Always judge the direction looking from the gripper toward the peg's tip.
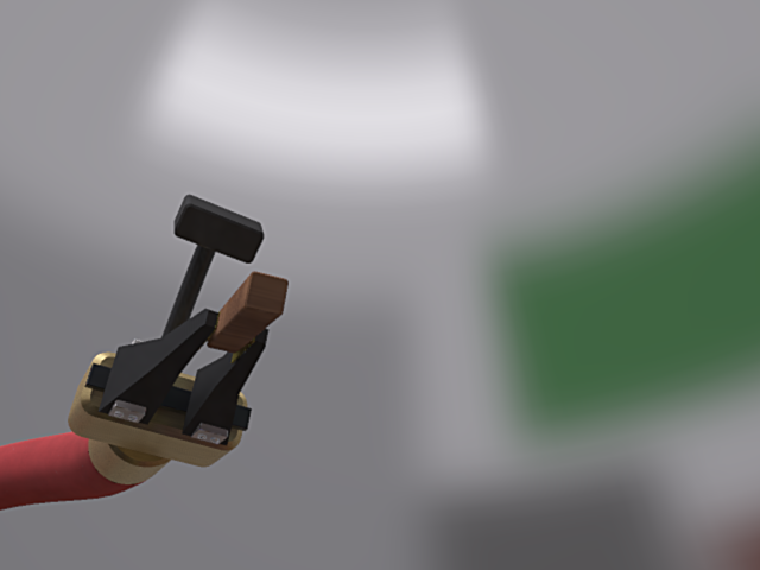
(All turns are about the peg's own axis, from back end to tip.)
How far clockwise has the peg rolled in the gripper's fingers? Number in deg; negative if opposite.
4

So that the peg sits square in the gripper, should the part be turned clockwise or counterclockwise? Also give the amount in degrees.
counterclockwise, 4 deg
